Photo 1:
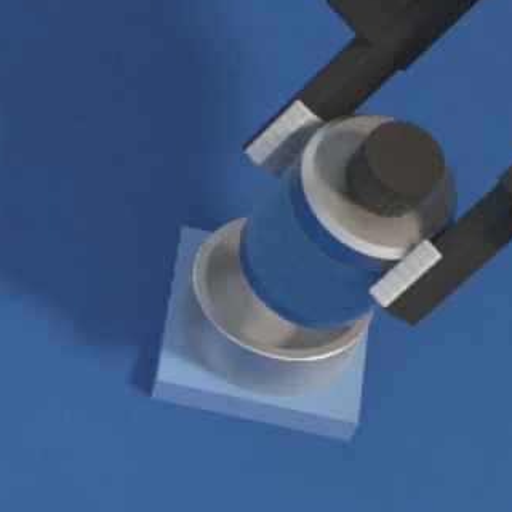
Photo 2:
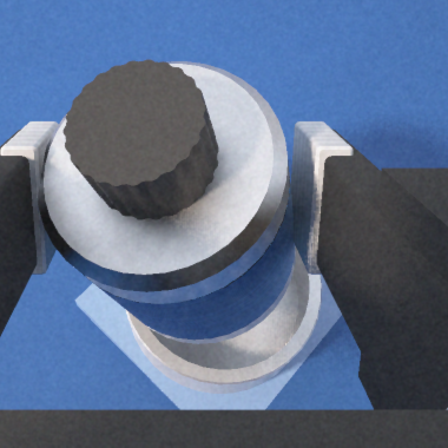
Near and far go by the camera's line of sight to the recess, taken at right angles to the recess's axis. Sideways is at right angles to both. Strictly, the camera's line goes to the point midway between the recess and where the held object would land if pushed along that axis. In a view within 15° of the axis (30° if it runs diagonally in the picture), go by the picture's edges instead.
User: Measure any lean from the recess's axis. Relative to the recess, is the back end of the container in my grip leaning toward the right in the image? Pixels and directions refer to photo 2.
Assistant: No
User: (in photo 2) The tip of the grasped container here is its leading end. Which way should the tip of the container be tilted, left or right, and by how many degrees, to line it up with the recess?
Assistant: Left, 12 degrees
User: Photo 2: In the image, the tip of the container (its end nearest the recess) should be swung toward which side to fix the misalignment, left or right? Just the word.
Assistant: left
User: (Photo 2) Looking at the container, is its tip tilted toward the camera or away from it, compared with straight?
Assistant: away
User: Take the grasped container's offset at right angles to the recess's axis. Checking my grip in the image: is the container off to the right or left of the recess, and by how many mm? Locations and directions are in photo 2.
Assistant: Left, 5.4 mm
